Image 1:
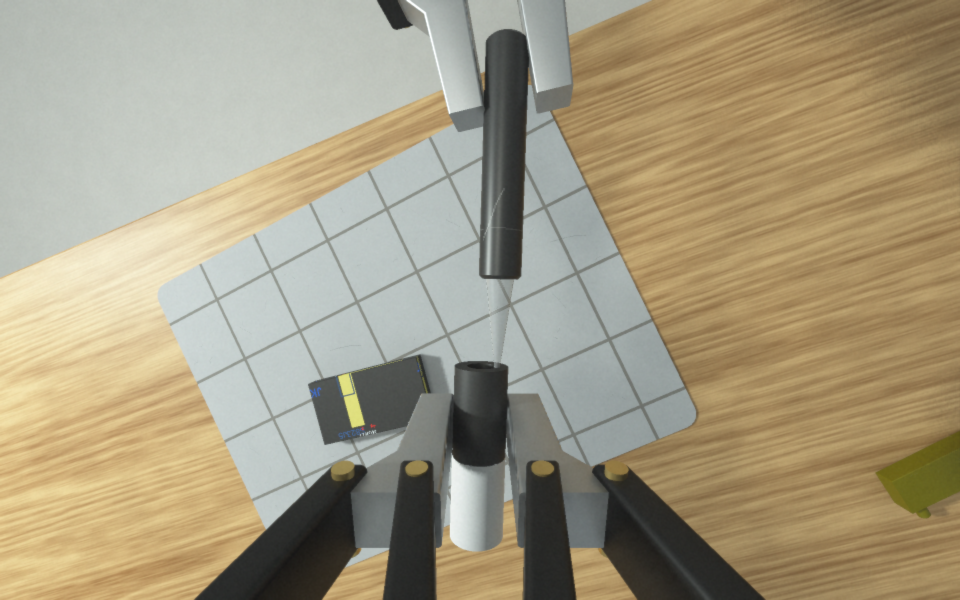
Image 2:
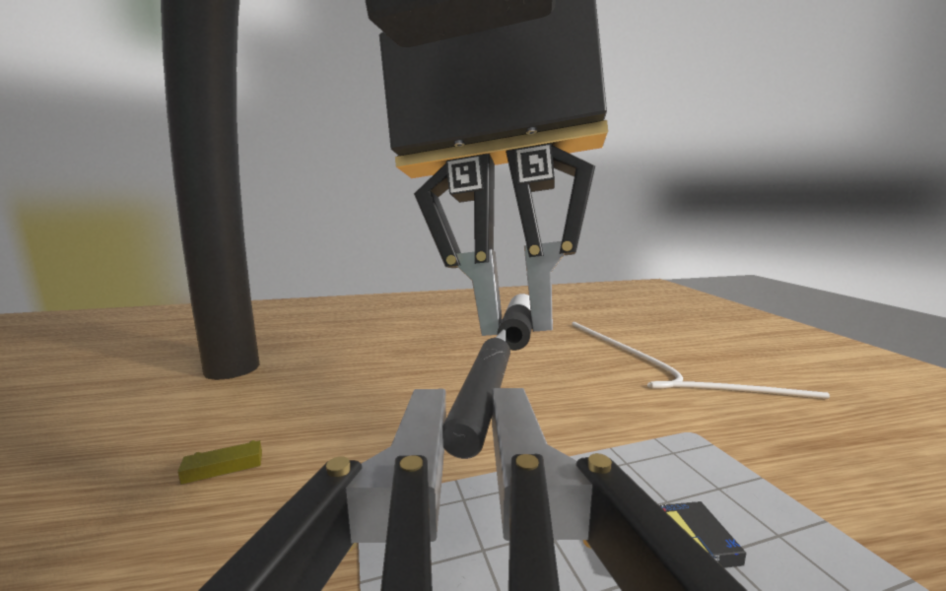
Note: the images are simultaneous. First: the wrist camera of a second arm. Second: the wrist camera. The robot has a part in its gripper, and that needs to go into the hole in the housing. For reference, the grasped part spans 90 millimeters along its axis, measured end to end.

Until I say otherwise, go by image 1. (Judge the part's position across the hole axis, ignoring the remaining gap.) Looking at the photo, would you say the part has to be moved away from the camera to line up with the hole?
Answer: Yes
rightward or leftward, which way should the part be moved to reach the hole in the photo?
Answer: leftward
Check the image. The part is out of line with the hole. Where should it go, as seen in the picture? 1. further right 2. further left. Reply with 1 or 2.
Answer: 2
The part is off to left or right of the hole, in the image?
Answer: Right
